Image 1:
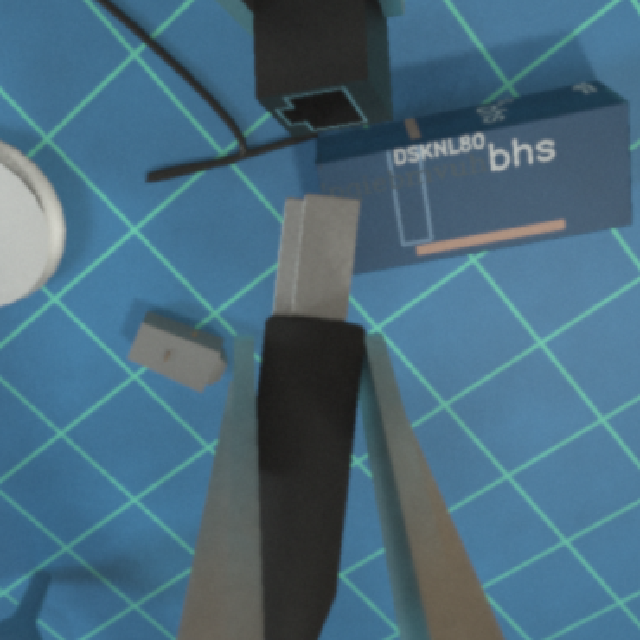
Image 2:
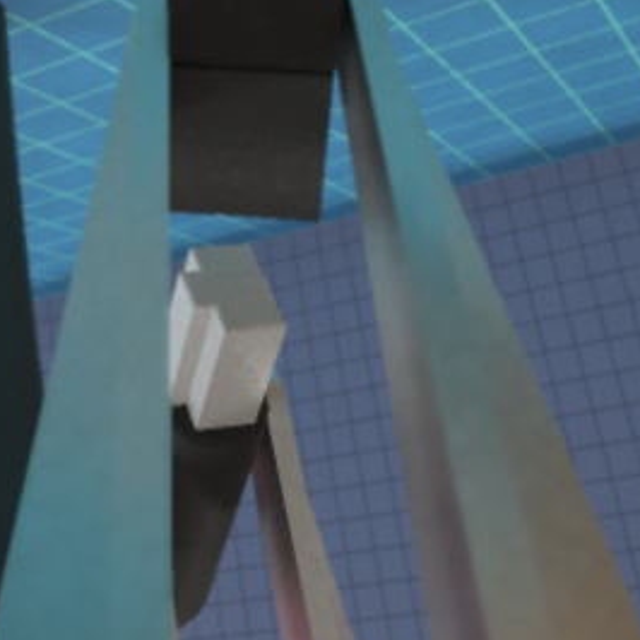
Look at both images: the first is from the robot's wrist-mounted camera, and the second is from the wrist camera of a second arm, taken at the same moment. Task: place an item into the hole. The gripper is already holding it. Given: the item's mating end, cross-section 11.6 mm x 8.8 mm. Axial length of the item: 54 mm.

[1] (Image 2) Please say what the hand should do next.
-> Tilt the item's tail end 10° right, pivoting on its tip. Twist it 21° counterclockwise, as seen from its tail end. Move the item 2.0 mm to the far side. Then slide it straight in.
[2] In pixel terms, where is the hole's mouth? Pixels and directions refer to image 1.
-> (327, 110)
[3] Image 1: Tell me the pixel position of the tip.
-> (328, 205)
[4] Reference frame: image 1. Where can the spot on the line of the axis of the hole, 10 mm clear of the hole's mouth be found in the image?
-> (330, 183)
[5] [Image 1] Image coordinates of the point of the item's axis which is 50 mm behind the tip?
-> (284, 598)
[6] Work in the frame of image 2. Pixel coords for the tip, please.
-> (237, 284)
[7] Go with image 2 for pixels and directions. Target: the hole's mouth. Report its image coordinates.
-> (243, 166)
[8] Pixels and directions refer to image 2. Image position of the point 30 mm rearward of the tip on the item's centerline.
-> (182, 472)
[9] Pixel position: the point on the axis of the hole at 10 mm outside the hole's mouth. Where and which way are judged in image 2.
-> (238, 245)
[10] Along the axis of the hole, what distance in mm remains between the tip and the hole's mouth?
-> 13.4 mm
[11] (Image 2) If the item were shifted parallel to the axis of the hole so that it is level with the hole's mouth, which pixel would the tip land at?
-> (243, 179)
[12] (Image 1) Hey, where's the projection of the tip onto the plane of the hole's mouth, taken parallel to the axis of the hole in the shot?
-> (323, 104)
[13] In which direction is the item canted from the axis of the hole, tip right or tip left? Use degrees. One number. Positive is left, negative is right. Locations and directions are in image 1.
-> -9
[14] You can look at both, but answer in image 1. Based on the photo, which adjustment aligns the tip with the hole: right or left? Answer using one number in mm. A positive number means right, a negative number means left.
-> 0.4
